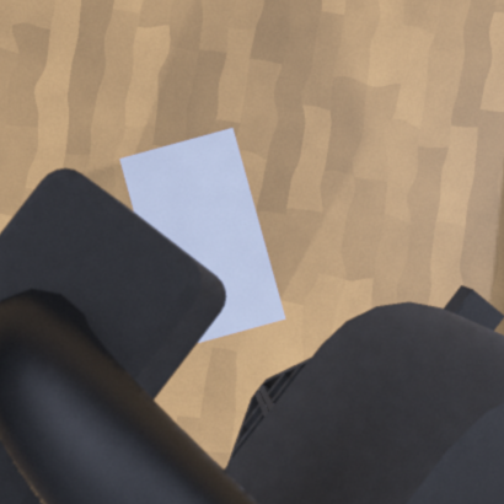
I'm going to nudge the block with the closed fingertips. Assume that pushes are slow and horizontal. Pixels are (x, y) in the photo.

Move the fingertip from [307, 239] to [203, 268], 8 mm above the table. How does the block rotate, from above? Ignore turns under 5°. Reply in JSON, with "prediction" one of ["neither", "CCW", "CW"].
{"prediction": "CW"}
